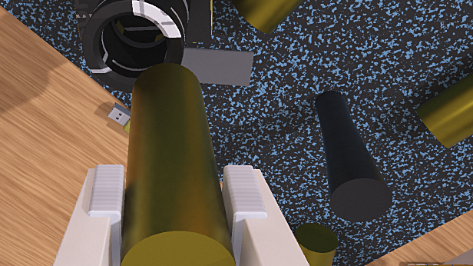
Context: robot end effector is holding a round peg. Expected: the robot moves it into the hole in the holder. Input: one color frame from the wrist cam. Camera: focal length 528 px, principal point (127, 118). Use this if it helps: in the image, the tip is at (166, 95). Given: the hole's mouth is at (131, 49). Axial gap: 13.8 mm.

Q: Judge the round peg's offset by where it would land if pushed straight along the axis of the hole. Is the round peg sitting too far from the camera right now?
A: Yes
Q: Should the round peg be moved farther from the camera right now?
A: No
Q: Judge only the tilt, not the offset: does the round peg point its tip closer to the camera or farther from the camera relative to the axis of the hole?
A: farther
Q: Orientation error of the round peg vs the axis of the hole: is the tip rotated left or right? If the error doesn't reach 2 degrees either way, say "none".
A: left
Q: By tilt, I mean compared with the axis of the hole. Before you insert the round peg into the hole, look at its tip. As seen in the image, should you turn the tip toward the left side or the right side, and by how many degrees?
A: The right side, 5 degrees
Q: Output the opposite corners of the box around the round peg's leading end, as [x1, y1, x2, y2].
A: [132, 62, 201, 125]
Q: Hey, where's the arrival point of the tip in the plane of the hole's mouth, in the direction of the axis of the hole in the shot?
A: (169, 77)
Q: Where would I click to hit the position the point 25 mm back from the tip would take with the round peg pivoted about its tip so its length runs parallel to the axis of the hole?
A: (160, 132)
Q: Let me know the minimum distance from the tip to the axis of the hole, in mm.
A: 19.1
